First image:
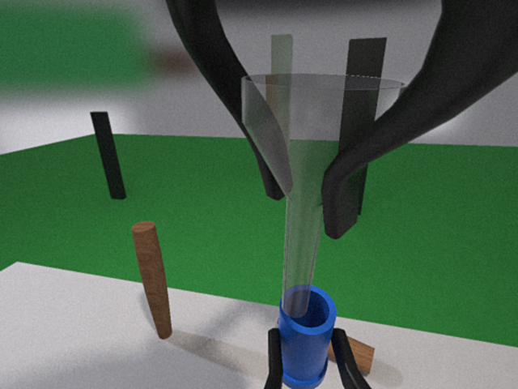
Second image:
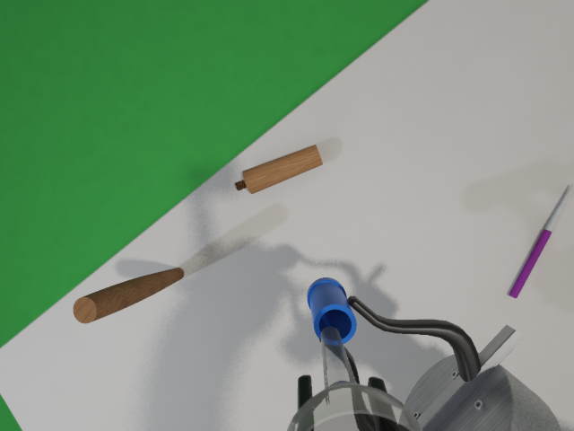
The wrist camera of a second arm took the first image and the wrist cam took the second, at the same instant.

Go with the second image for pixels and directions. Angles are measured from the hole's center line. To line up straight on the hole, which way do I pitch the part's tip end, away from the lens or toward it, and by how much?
Toward the lens, 3°
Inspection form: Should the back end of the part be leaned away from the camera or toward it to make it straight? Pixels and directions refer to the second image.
The back end should be leaned 3° away from the camera.
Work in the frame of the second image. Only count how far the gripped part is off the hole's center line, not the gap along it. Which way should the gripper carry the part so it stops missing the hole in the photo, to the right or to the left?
It should carry it to the right.
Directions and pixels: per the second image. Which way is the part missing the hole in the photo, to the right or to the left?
It's missing it to the left.
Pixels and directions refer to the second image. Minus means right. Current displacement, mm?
4.0 mm
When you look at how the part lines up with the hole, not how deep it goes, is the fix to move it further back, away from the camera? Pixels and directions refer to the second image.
No
